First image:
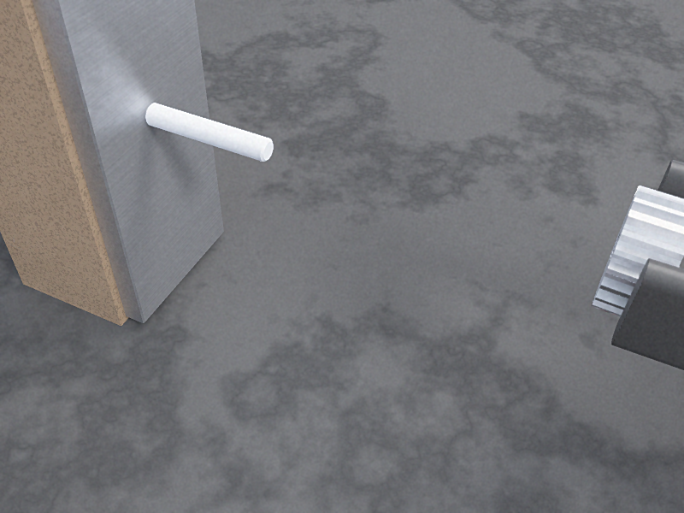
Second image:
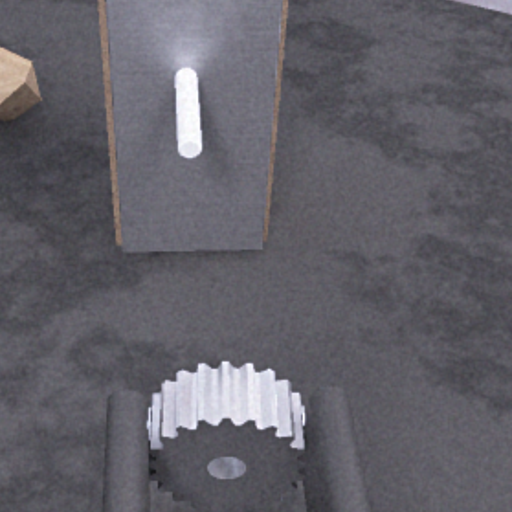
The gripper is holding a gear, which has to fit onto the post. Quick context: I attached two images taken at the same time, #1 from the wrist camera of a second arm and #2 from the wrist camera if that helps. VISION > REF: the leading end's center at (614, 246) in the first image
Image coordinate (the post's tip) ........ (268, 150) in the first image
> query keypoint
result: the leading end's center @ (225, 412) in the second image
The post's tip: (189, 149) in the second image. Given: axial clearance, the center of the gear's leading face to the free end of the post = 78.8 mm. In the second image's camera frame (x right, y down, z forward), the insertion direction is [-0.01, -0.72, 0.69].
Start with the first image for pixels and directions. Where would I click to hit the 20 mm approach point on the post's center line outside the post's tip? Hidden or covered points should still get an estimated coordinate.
(346, 175)
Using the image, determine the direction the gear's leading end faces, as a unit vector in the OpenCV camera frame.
[-0.88, -0.35, 0.32]
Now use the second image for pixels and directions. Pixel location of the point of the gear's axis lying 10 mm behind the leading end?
(226, 461)
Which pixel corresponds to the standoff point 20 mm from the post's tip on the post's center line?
(192, 202)
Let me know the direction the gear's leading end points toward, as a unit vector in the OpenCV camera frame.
[0.04, -0.72, 0.69]
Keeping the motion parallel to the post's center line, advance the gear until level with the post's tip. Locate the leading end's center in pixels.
(205, 148)
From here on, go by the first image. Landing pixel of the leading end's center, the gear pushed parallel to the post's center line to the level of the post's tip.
(276, 141)
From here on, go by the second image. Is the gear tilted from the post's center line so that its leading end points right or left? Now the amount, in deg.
right, 2.6 degrees
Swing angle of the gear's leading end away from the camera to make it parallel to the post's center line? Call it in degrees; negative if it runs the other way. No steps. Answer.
-0.2
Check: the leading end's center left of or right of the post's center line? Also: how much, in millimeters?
right, 4 mm
